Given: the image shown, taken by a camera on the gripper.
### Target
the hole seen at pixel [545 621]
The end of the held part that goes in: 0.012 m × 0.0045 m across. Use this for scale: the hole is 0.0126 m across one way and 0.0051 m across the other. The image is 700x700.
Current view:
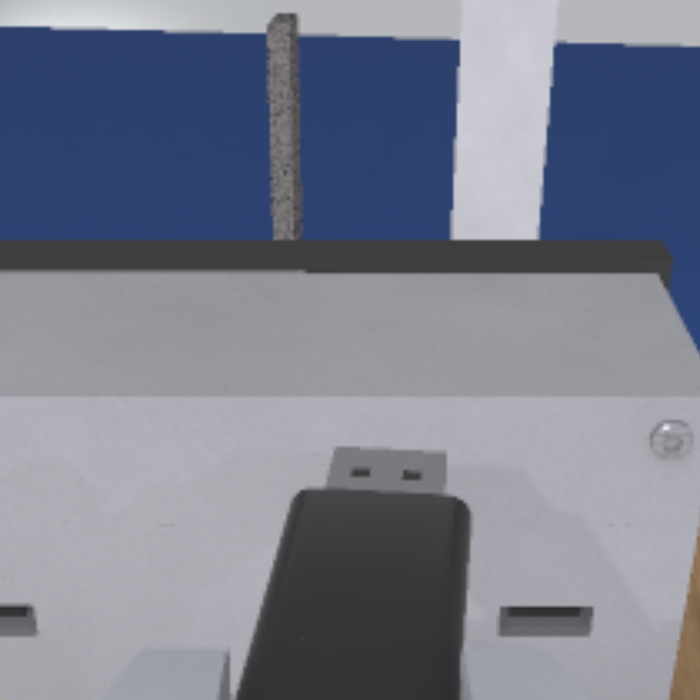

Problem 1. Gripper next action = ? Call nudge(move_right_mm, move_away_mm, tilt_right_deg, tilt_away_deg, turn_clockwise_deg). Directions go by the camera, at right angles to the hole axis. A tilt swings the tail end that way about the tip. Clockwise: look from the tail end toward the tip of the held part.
nudge(15.5, 38.5, 6, 1, 0)

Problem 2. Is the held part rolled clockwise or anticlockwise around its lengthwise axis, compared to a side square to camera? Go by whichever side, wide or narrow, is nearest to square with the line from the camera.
Anticlockwise

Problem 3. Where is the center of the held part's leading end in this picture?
x=390, y=466

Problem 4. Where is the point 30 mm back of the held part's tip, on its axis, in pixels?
x=362, y=628

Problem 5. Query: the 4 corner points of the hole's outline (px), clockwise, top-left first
x=499, y=605, x=594, y=606, x=590, y=636, x=497, y=636

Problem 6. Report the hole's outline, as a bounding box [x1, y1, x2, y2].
[497, 605, 594, 636]

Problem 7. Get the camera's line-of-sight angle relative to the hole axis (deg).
36°

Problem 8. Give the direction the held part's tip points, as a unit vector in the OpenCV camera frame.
[0.11, -0.57, 0.82]

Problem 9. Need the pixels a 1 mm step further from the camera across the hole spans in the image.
6.0

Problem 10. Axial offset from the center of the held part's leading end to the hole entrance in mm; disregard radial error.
21 mm

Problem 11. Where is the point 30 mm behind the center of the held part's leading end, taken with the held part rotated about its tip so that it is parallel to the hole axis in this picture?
x=399, y=629

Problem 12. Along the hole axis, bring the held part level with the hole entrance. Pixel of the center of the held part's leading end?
x=385, y=382

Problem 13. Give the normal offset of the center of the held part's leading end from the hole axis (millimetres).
41 mm
